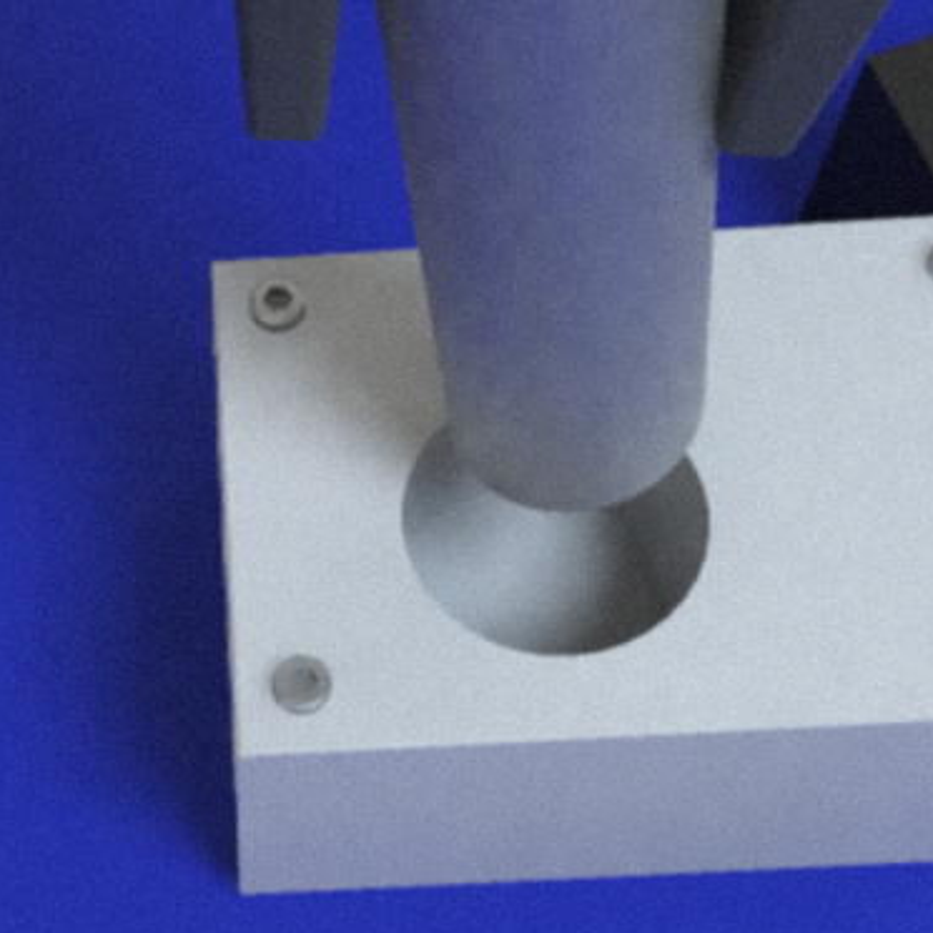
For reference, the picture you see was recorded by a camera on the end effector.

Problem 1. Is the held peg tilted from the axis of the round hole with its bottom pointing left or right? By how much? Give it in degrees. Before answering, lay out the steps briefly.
Bottom at (574, 401)
30 mm back along its center line: (558, 139)
If it were straight, that would be at (651, 136)
The difference has a component of 88.7 px left
At about 15.77 px/mm, that's 88.7 / 15.77 = 5.6 mm
Its back end leans asin(5.6 / 30) = 11° that way, so its bottom points right
So: Right, 11°
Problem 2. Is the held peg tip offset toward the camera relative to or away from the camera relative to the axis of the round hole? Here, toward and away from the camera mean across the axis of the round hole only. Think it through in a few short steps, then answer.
Bottom at (574, 401), round hole at (554, 517)
Gap along the axis ≈ 8.1 mm
Pushed straight in, it lands at (558, 456)
Its miss has a component of 60.2 px away from the camera
Scale that way ≈ 10.68 px/mm
Offset = 60.2 / 10.68 = 5.6 mm
So: Away
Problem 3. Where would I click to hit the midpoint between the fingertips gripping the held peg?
(517, 79)
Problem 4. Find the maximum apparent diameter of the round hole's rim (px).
309 px
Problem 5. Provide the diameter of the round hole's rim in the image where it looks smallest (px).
268 px
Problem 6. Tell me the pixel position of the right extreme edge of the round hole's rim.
(706, 556)
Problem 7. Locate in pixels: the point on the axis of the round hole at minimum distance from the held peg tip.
(570, 465)
